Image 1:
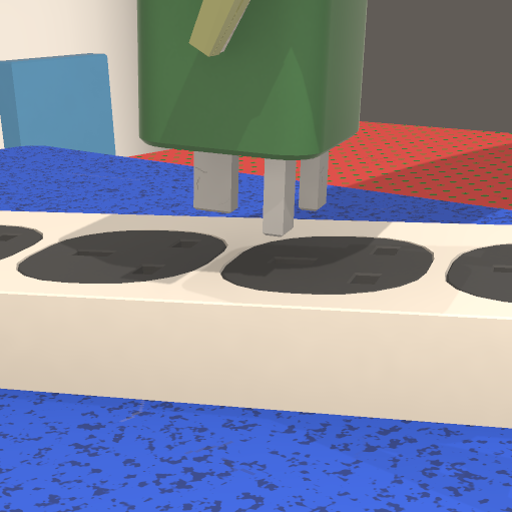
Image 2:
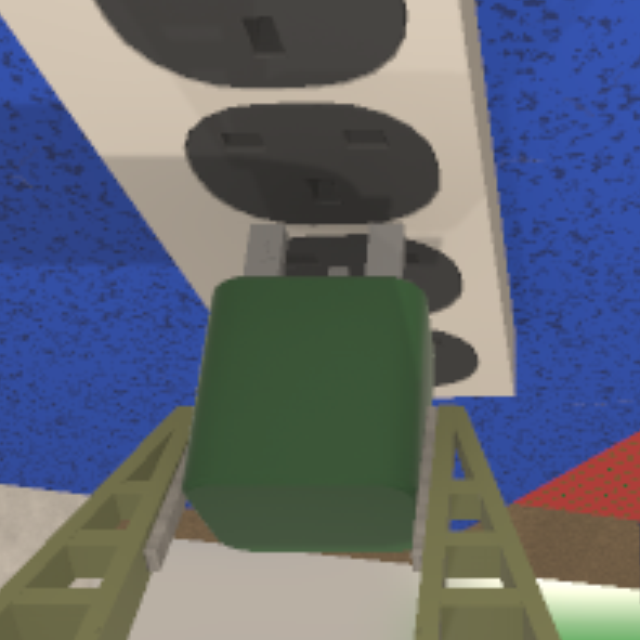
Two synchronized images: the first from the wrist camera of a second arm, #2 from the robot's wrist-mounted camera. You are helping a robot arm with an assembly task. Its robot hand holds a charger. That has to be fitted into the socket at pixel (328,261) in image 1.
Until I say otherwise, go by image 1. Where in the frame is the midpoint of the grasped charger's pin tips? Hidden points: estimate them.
(250, 214)
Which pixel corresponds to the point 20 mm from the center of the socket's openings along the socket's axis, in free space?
(327, 161)
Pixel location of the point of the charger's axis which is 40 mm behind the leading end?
(256, 1)
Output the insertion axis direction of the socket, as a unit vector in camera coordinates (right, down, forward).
[0.03, 0.93, 0.36]
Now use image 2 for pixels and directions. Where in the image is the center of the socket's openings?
(315, 170)
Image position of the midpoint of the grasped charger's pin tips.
(336, 255)
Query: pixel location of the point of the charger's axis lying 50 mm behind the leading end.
(312, 501)
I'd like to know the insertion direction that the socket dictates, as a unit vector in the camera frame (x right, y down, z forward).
[0.02, -0.90, 0.43]
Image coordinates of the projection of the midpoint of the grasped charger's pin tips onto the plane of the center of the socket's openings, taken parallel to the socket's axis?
(340, 213)
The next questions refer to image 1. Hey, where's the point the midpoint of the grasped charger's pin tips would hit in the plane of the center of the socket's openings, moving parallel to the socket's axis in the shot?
(252, 260)
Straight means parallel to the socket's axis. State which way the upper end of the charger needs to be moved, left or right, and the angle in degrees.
Left, 4 degrees
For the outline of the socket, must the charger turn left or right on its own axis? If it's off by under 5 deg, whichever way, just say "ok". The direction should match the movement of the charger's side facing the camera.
ok
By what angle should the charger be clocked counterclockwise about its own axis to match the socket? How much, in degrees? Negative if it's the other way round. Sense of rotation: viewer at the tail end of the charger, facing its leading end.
3
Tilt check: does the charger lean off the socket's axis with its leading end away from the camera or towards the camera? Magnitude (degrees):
Away, 2 deg
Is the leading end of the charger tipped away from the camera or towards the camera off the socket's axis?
Away
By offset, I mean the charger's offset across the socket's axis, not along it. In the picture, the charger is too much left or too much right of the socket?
Too much left
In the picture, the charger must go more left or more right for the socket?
More right
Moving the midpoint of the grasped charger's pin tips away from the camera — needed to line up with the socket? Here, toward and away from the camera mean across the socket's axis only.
No
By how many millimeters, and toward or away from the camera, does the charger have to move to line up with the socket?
2.6 mm toward the camera.
